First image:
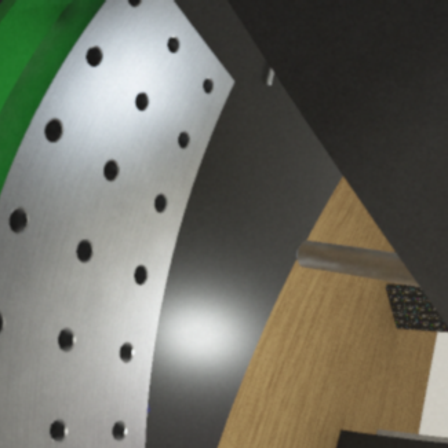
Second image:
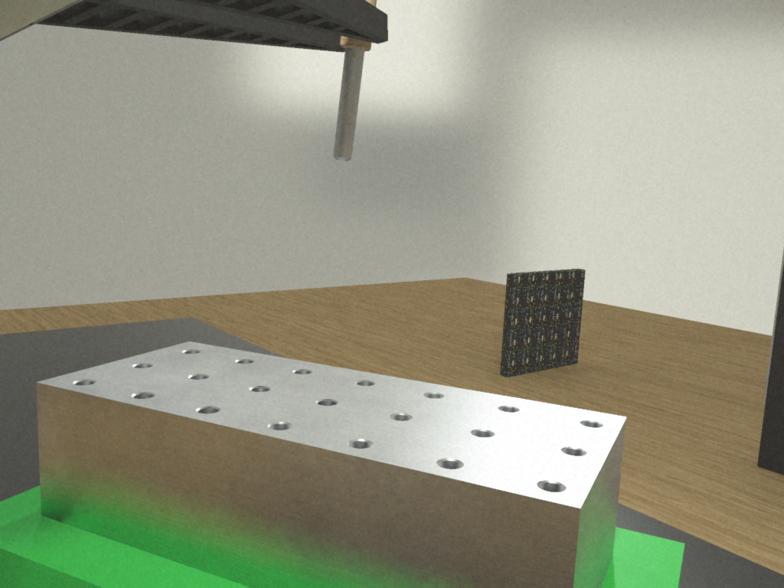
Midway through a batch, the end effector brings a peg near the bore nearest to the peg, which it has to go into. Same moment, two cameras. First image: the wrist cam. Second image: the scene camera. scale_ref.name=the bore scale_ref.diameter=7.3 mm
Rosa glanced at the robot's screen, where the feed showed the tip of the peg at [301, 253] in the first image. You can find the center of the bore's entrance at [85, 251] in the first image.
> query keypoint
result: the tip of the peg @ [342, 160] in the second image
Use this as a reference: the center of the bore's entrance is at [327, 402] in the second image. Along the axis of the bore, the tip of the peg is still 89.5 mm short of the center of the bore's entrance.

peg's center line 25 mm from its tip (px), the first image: [391, 267]
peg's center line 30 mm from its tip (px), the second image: [352, 74]
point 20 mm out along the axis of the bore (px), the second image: [328, 350]
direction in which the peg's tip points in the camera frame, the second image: [-0.13, 0.96, 0.24]
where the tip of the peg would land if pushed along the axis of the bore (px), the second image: [334, 397]
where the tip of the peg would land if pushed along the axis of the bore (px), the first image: [98, 255]
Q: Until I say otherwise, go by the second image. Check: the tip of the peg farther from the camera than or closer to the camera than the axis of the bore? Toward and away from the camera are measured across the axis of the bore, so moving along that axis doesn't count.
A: farther
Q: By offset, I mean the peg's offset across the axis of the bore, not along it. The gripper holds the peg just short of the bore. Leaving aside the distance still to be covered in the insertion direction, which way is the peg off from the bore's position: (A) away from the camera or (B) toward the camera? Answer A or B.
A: A
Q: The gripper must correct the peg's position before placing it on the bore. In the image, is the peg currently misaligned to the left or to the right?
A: To the right
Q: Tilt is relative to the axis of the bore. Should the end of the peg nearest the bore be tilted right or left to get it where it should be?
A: right
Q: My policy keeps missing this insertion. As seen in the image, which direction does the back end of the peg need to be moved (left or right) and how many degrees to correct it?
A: Left, 4.9 degrees
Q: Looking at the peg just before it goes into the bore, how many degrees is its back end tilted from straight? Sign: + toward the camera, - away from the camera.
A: +5.3°
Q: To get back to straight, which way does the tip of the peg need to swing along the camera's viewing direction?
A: Toward the camera
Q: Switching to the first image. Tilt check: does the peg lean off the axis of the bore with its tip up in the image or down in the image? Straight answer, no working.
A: up
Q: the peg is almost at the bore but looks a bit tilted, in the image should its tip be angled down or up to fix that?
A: its tip should be angled down.
